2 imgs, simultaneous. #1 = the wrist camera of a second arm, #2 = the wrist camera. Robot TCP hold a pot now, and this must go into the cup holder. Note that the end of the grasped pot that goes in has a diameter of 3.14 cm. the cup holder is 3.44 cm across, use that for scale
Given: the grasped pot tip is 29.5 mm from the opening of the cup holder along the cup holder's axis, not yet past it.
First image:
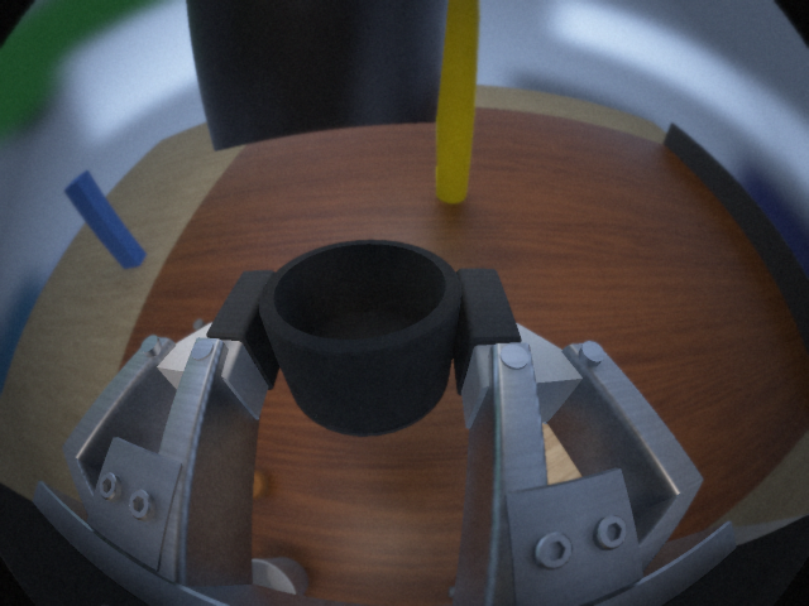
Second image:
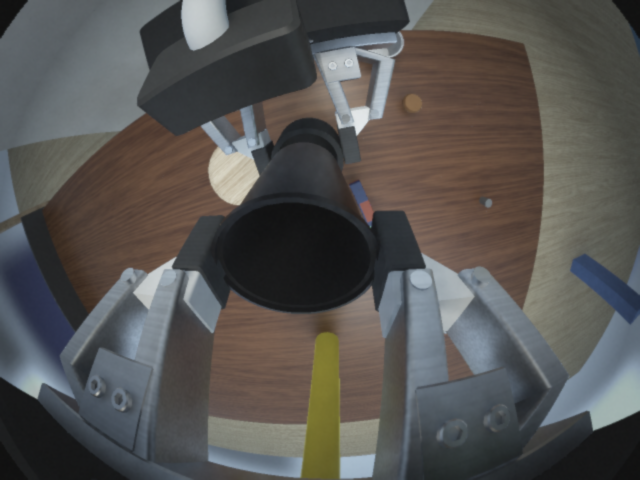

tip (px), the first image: (324, 128)
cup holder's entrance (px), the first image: (358, 280)
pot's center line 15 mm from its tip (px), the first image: (318, 31)
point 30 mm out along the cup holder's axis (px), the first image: (347, 122)
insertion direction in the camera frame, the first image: [0.00, 0.81, 0.59]
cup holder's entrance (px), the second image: (306, 162)
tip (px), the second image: (303, 176)
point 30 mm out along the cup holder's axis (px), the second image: (302, 189)
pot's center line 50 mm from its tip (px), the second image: (295, 264)
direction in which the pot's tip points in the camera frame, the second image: [-0.01, -0.67, 0.74]
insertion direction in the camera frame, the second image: [0.01, -0.68, 0.74]
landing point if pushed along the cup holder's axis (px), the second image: (307, 152)
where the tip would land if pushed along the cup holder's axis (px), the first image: (342, 298)
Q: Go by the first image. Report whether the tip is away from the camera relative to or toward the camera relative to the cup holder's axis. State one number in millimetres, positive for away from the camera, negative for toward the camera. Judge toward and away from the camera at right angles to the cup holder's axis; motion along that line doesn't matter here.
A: -5.5
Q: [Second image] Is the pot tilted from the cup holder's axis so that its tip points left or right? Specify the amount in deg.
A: left, 1°
